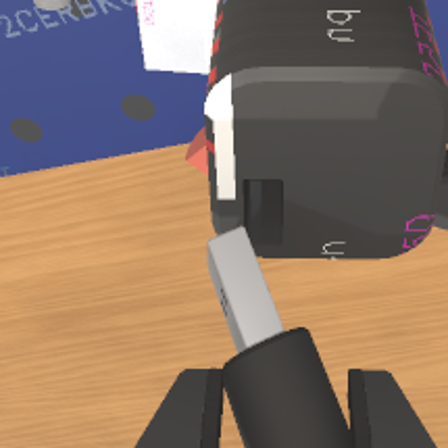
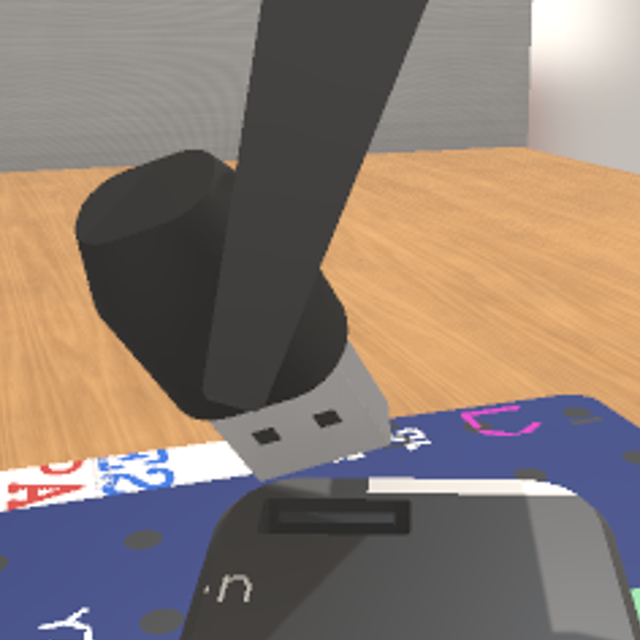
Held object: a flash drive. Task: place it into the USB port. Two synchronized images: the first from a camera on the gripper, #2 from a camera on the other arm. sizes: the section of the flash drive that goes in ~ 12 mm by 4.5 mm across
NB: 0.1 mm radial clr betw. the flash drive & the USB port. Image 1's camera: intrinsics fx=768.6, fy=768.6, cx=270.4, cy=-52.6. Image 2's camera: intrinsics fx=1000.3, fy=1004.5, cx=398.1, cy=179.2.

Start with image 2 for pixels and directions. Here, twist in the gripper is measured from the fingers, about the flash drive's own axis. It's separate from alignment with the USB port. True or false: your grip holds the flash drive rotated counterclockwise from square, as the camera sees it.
False
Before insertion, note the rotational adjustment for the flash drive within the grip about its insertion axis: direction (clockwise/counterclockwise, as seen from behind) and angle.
Counterclockwise, 4.6°
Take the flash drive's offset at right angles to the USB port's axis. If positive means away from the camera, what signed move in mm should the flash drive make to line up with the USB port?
-5 mm
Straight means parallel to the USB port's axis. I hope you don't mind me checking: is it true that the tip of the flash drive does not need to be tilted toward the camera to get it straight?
No
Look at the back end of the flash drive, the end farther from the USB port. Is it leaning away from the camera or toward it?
Toward it
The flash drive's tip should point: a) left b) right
a
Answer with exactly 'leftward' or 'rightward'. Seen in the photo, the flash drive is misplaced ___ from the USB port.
leftward
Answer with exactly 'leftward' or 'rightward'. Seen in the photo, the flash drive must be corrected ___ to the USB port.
rightward
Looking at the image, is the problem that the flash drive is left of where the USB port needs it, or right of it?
It's left of it.
